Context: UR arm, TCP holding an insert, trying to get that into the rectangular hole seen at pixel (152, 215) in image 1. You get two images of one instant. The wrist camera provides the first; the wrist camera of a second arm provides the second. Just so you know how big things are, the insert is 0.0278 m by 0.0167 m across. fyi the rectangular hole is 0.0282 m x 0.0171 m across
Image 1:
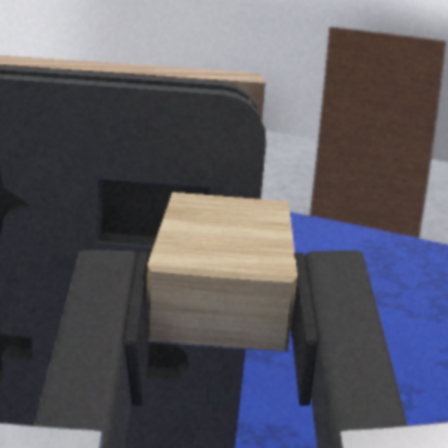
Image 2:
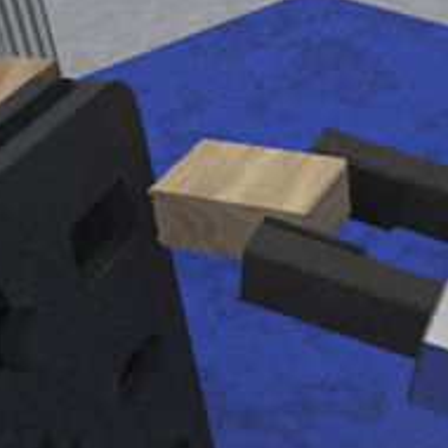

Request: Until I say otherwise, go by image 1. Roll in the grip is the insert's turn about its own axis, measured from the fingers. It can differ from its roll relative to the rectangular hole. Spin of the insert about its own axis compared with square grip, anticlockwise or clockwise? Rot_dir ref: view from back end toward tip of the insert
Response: clockwise
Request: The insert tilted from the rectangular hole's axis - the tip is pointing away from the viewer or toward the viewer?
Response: toward
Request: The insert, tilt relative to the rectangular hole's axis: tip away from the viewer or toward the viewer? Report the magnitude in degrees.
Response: 2° toward
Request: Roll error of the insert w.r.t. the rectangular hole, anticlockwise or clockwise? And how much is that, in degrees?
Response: 1° anticlockwise
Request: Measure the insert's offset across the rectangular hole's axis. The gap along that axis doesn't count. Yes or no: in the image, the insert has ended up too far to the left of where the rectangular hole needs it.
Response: No
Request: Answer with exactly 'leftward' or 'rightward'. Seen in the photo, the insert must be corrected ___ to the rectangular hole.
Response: leftward
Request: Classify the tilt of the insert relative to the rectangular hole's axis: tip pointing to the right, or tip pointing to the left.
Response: right
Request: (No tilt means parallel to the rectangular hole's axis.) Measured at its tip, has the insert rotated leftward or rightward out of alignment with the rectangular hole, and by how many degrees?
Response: Rightward, 4°
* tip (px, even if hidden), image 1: (228, 227)
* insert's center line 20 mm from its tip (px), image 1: (224, 261)
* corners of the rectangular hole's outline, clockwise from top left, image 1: (99, 180), (208, 188), (203, 249), (98, 241)
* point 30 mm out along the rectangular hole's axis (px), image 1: (142, 260)
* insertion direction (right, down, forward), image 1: [-0.02, -0.17, 0.99]
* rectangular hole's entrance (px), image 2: (105, 232)
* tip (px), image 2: (179, 190)
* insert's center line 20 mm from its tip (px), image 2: (247, 201)
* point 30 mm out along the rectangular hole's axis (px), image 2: (212, 243)
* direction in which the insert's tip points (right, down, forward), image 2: [-0.93, -0.17, 0.31]
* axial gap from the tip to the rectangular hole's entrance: 12.2 mm
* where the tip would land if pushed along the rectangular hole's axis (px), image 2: (138, 186)
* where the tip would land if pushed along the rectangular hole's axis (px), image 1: (226, 211)
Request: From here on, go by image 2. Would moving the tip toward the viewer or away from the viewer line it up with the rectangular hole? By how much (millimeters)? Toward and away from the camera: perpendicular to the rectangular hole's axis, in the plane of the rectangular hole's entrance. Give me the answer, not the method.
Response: 14.9 mm toward
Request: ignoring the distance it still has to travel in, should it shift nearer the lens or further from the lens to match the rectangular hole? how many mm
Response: nearer the lens, 14.9 mm
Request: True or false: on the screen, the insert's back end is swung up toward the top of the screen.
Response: False
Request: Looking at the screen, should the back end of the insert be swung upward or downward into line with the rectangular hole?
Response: upward
